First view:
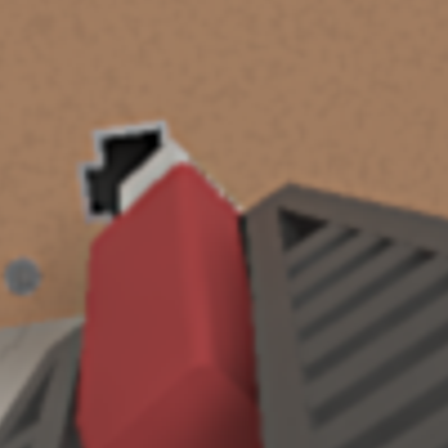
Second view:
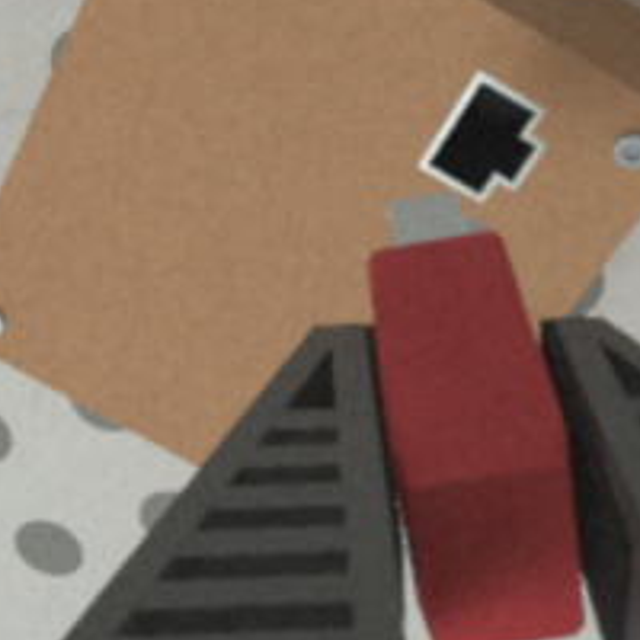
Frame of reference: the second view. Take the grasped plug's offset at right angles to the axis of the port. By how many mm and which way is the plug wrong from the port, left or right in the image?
1.7 mm left
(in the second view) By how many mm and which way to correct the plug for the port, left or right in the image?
1.7 mm right
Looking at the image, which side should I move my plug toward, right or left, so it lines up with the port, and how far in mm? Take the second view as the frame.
Right, 1.7 mm
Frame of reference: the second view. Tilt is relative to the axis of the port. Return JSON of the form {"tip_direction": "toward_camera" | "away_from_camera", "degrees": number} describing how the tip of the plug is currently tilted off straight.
{"tip_direction": "away_from_camera", "degrees": 10}
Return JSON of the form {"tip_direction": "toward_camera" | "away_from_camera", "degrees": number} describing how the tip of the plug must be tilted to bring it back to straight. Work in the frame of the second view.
{"tip_direction": "toward_camera", "degrees": 10}
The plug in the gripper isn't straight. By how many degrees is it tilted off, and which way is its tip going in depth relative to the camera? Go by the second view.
10°, tip away from the camera
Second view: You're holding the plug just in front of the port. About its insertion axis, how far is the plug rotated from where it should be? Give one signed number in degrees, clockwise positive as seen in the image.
-38°
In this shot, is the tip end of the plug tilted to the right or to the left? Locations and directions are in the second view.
It's tilted to the left.
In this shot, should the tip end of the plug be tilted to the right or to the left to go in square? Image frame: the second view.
It should be tilted to the right.
